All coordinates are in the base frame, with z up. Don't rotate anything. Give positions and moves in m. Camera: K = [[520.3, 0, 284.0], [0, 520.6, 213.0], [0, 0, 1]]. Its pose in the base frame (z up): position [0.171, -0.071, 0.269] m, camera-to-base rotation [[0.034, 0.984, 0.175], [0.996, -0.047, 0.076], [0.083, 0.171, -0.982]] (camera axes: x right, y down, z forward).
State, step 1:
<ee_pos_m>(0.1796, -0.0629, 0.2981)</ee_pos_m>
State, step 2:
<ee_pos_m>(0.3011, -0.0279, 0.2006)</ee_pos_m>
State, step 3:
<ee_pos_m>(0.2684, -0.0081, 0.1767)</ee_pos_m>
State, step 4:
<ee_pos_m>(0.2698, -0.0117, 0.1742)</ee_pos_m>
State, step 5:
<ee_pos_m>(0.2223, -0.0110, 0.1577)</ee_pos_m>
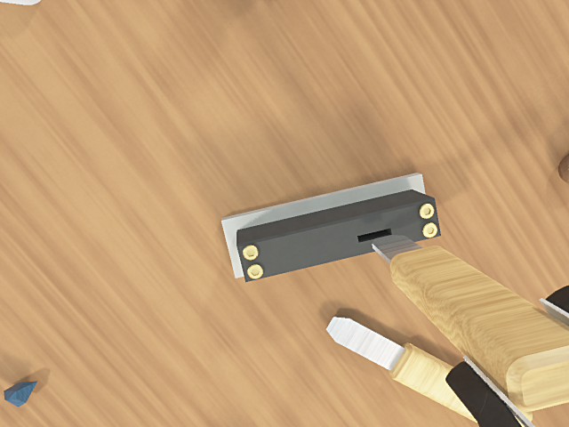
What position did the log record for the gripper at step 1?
(0.1796, -0.0629, 0.2981)

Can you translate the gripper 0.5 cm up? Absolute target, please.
(0.2223, -0.0110, 0.1627)
